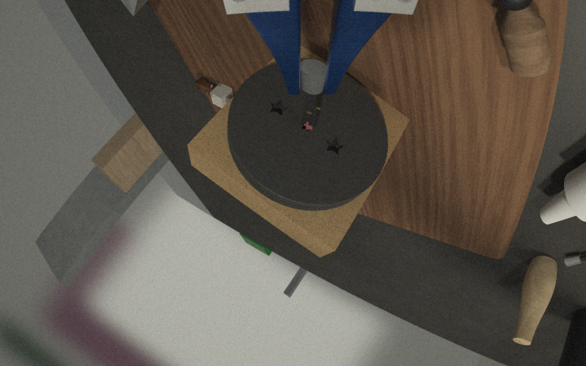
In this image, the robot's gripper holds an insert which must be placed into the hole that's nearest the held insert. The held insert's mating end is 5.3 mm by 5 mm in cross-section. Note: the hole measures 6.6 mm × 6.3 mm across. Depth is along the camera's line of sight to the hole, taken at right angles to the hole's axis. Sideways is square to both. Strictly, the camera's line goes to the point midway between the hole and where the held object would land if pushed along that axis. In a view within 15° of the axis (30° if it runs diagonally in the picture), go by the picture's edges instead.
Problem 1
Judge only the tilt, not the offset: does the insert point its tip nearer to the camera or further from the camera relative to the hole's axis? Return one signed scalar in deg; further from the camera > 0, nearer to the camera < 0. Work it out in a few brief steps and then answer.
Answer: Tip at [308, 126]
50 mm back along its center line: [313, 74]
If it were straight, that would be at [338, 68]
The difference has a component of 14.4 px nearer to the camera
At about 1.74 px/mm, that's 14.4 / 1.74 = 8.3 mm
Its rear end leans asin(8.3 / 50) = 10° that way, so its tip points further from the camera
Answer: 10
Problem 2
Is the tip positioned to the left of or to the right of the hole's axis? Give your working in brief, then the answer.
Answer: Tip at [308, 126], hole at [306, 126]
Gap along the axis ≈ 3.0 mm
Pushed straight in, it lands at [307, 129]
Its miss has a component of 2.7 px to the right
Scale that way ≈ 1.82 px/mm
Offset = 2.7 / 1.82 = 1.5 mm
Answer: right
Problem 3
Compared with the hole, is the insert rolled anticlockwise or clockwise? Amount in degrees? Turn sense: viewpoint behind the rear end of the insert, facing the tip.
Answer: Can't tell exactly from this view: somewhere between 5° clockwise and 25° anticlockwise. A closer look or another angle would help.
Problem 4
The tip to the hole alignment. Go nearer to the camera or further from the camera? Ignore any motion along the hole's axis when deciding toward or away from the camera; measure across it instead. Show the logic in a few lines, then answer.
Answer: Tip at [308, 126], hole at [306, 126]
Gap along the axis ≈ 3.0 mm
Pushed straight in, it lands at [307, 129]
Its miss has a component of 2.0 px nearer to the camera
Scale that way ≈ 1.52 px/mm
Offset = 2.0 / 1.52 = 1.3 mm
Answer: further
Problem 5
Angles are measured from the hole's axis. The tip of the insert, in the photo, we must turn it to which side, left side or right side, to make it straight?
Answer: left
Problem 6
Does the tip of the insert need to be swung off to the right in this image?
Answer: No.
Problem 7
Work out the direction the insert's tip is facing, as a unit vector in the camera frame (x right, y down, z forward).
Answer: [0.01, 0.27, 0.96]
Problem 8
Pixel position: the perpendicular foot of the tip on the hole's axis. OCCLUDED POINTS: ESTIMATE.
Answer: [307, 123]
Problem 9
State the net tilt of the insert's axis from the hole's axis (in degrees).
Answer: 13°
